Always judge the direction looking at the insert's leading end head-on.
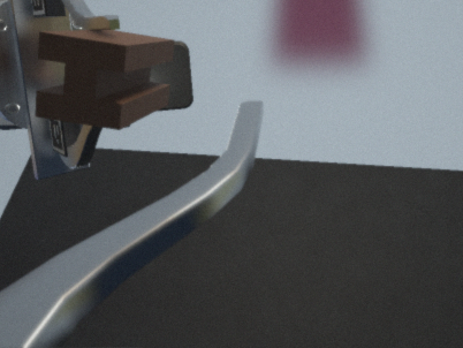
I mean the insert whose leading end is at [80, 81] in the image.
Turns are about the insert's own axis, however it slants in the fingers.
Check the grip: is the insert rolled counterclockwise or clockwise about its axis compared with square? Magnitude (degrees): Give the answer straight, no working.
Clockwise, 11°

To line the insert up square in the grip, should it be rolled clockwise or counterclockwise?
Counterclockwise
